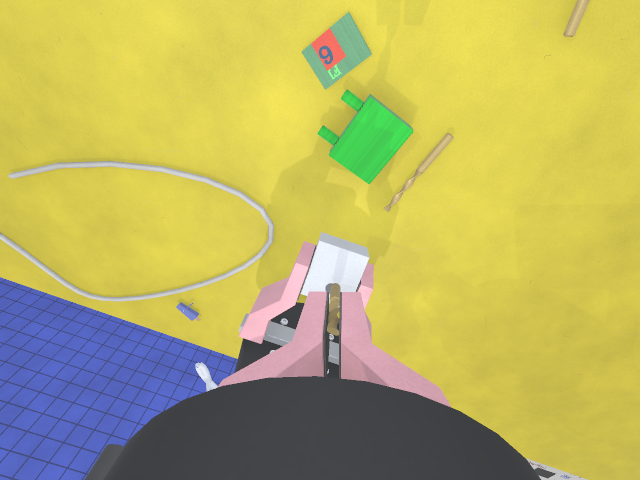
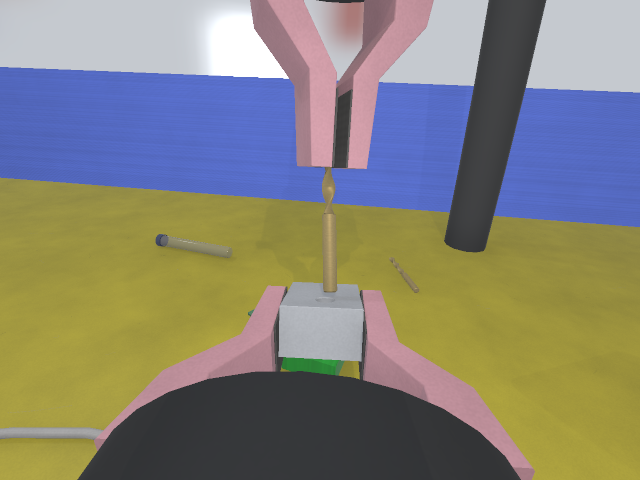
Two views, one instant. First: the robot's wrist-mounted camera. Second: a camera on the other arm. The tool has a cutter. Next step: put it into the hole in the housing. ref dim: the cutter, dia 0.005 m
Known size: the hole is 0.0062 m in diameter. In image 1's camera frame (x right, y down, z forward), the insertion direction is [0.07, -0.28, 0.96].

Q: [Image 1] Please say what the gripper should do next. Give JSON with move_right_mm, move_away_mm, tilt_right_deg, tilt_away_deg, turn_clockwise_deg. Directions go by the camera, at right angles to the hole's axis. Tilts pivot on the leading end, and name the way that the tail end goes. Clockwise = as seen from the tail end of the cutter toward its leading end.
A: {"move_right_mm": -2.2, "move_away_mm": 1.9, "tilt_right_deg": 0, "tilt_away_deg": 11, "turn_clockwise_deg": 0}
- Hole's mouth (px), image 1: (331, 289)
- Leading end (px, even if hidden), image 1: (335, 287)
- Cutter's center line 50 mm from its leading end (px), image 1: (334, 319)
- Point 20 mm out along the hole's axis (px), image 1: (329, 306)
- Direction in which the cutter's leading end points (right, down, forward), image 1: [0.06, -0.09, 0.99]
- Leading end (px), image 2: (330, 292)
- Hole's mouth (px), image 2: (325, 299)
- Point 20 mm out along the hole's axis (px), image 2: (327, 242)
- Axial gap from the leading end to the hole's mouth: 2.1 mm
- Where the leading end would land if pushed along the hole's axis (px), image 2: (330, 297)
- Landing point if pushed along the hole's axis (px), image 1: (335, 285)

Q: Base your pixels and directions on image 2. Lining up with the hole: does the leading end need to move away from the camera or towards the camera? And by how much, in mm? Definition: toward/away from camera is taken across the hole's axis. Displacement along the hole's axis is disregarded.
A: Towards, 2.4 mm

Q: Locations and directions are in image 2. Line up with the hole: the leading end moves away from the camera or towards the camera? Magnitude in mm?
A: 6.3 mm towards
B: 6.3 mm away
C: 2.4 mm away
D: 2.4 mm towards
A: D
